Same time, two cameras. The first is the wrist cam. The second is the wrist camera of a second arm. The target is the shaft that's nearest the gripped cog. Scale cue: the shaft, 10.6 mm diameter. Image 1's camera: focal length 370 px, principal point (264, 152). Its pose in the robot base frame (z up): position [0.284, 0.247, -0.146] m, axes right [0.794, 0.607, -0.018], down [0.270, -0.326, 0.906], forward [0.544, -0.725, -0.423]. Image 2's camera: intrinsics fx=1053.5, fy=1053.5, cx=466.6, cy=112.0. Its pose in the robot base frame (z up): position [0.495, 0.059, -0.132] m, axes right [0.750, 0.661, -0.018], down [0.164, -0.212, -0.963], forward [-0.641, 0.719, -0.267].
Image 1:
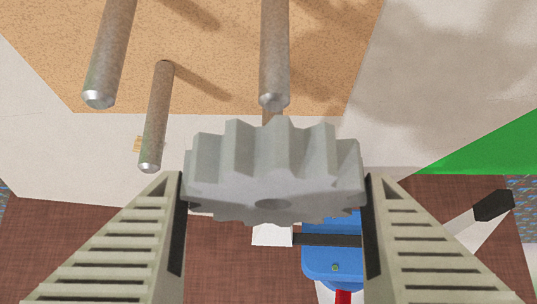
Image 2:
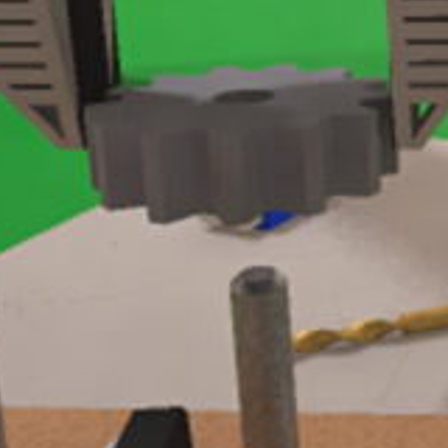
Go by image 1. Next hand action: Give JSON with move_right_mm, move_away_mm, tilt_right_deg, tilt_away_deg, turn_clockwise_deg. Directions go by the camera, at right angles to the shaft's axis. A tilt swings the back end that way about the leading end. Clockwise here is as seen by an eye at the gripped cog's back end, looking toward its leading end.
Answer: {"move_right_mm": 0.1, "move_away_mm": 0.0, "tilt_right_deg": 0, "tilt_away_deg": 1, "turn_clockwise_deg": 0}
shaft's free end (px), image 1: (274, 106)
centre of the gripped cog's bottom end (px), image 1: (273, 160)
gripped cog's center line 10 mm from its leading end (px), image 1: (273, 191)
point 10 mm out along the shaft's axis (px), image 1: (273, 133)
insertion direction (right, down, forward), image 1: [0.02, -0.91, 0.42]
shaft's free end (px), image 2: (257, 273)
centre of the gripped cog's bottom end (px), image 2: (249, 173)
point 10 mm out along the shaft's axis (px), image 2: (253, 221)
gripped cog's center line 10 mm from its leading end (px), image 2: (245, 118)
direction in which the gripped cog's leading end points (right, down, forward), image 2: [0.02, 0.97, 0.26]
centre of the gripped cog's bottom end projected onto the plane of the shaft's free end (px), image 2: (257, 273)
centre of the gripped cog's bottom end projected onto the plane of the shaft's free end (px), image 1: (273, 106)
